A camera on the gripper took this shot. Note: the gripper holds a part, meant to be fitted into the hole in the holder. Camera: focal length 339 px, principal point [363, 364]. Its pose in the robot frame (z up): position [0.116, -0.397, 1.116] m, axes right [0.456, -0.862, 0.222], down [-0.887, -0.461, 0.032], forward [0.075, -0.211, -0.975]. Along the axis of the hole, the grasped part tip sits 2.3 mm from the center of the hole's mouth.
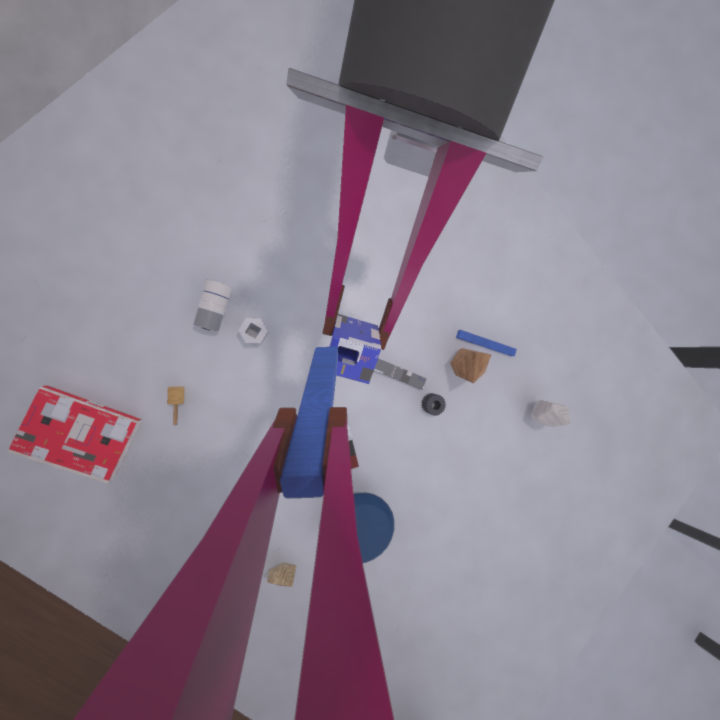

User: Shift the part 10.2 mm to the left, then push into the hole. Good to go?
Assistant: Not yet. That move goes the wrong way. Roll the part 19° clockwise, as seen from its tail end. Move the part 10.2 mm to the right. Then guide it straight in.
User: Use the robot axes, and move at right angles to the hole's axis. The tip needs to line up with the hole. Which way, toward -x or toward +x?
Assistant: +x
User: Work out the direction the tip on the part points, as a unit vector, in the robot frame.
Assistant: [0.45, 0.03, -0.89]
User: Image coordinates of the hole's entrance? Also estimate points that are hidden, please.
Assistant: [347, 355]
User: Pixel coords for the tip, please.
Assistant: [326, 354]
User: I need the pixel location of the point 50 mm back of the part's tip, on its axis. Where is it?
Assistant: [316, 411]
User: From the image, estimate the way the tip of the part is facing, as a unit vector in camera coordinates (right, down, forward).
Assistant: [-0.02, -0.44, 0.90]
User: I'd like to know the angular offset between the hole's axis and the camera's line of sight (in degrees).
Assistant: 23°
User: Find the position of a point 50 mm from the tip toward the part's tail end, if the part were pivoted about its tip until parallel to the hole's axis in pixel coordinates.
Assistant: [313, 407]
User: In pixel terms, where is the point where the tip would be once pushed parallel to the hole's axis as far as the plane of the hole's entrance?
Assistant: [327, 352]
